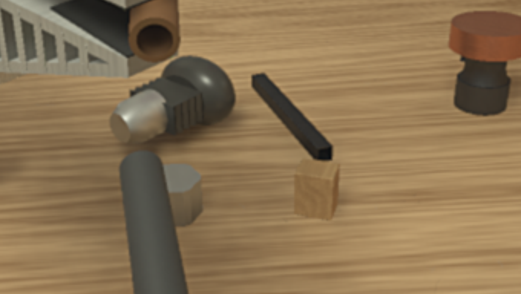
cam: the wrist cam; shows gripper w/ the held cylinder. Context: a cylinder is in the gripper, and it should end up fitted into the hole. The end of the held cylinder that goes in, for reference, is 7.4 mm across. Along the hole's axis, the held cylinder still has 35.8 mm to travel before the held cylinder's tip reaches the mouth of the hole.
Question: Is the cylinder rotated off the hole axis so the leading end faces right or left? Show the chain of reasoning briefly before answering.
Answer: Leading end at (140, 166)
20 mm back along its center line: (154, 253)
If it were straight, that would be at (138, 255)
The difference has a component of 16.1 px right
At about 6.93 px/mm, that's 16.1 / 6.93 = 2.3 mm
Its tail end leans asin(2.3 / 20) = 7° that way, so its leading end points left
So: Left
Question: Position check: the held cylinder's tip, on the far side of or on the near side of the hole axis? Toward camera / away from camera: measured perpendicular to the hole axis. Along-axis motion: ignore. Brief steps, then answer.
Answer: Leading end at (140, 166), hole at (154, 40)
Gap along the axis ≈ 35.8 mm
Pushed straight in, it lands at (143, 56)
Its miss has a component of 16.1 px to the far side
Scale that way ≈ 4.22 px/mm
Offset = 16.1 / 4.22 = 3.8 mm
So: Far side
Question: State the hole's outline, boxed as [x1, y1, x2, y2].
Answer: [136, 23, 173, 56]
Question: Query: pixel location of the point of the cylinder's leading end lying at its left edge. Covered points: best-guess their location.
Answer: (121, 167)
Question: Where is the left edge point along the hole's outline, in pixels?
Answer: (136, 40)
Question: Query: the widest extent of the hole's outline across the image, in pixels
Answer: 37 px
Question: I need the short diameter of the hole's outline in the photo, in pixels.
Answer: 33 px
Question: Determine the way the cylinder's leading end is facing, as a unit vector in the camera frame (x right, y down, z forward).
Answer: [-0.13, -0.58, 0.81]
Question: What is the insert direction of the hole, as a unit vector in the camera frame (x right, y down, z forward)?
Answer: [-0.01, -0.59, 0.81]
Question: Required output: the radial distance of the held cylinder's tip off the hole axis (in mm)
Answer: 4.4 mm
